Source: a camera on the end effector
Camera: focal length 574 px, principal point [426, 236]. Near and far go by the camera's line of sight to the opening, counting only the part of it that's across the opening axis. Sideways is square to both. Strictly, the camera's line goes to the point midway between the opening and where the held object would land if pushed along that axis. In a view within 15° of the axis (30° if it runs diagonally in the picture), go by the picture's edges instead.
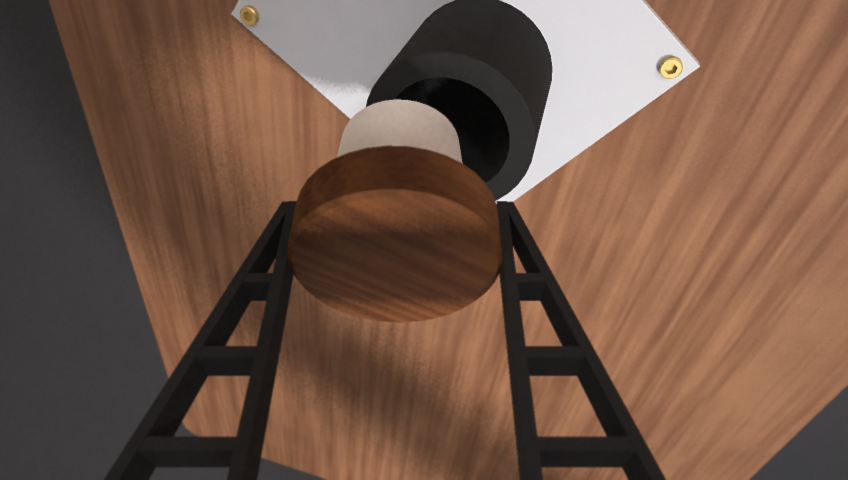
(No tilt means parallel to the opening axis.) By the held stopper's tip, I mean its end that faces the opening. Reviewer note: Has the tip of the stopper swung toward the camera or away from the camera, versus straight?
The tip has swung 3° toward the camera.

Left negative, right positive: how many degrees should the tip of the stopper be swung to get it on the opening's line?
18°
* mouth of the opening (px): [446, 137]
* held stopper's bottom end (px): [400, 148]
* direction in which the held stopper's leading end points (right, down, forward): [0.00, -0.76, 0.64]
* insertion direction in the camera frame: [0.27, -0.62, 0.74]
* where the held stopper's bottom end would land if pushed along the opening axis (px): [409, 132]
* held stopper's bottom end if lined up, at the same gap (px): [438, 153]
